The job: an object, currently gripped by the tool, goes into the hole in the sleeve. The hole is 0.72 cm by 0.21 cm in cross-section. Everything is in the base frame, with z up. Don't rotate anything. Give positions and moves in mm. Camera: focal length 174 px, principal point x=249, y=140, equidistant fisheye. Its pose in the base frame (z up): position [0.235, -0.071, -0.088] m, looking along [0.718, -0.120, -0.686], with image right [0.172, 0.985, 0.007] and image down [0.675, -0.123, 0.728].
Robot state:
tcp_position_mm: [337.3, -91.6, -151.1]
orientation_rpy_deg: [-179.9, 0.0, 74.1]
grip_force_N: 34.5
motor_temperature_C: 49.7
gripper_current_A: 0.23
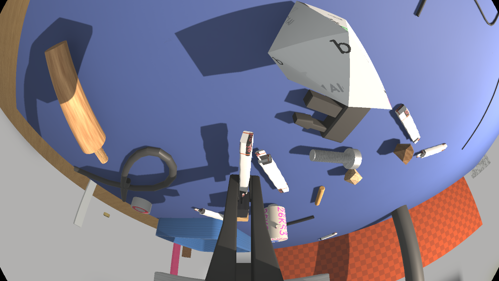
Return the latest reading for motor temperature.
49.7 C

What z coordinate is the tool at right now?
-151.1

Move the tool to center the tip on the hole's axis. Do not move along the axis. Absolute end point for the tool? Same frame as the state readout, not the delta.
[337.3, -91.6, -155.5]
